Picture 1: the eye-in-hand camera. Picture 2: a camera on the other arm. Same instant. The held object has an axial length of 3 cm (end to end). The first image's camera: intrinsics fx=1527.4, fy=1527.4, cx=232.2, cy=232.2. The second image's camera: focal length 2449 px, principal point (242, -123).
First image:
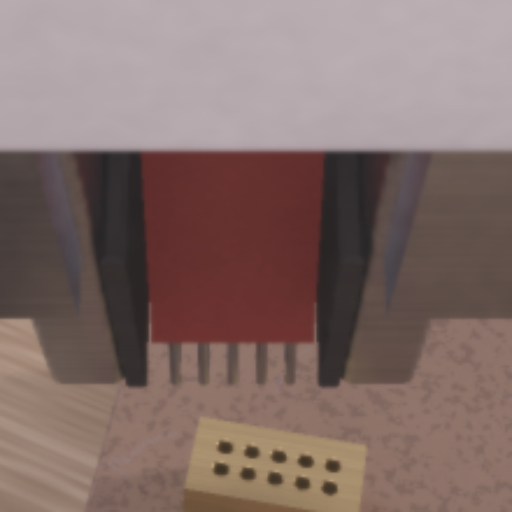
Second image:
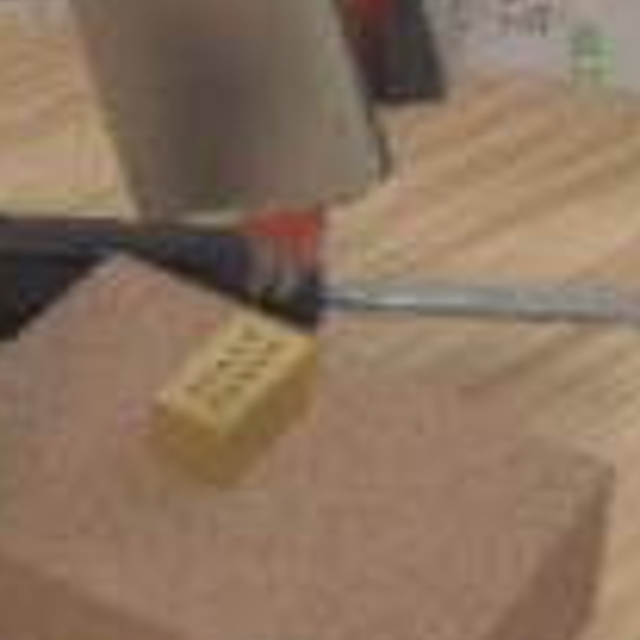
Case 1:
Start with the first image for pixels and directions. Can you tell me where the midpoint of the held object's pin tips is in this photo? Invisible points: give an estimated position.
(232, 370)
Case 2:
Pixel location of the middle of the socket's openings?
(277, 466)
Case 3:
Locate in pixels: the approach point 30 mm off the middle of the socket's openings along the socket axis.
(312, 240)
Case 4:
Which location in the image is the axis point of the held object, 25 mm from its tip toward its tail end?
(232, 161)
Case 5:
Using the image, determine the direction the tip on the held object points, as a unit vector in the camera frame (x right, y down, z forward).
[0.00, 0.71, 0.70]
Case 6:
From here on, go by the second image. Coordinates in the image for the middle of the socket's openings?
(234, 368)
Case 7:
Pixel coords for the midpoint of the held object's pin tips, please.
(289, 269)
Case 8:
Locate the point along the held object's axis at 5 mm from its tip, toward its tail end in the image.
(293, 224)
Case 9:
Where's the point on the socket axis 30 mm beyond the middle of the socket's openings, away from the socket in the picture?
(246, 108)
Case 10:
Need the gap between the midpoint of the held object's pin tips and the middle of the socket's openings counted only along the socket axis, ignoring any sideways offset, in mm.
9.7 mm
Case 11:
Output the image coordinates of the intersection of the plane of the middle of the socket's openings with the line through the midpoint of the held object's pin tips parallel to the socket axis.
(284, 349)
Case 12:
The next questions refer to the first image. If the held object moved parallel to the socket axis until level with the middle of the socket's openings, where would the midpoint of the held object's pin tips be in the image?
(225, 436)
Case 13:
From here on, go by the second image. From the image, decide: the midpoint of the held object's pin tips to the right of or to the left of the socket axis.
Right
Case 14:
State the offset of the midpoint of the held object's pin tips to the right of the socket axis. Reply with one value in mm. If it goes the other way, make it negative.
4.8
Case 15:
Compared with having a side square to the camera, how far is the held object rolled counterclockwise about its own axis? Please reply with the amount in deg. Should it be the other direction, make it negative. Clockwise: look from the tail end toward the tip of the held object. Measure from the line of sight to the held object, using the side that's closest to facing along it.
-19
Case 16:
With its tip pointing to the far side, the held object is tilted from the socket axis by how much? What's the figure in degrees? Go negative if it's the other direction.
-4
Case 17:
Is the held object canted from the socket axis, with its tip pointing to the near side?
Yes
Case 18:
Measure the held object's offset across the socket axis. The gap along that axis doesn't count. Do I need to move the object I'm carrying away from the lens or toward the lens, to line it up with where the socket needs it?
I need to move it toward the lens.
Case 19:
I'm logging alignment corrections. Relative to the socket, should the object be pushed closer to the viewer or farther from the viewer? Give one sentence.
It should be pushed closer to the viewer.
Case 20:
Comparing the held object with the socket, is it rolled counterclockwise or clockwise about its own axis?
Counterclockwise
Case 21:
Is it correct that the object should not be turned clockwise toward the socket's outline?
No
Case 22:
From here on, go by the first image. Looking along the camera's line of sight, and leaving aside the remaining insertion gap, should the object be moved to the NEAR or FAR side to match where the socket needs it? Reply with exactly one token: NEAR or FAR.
NEAR
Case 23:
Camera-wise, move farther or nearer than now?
Nearer
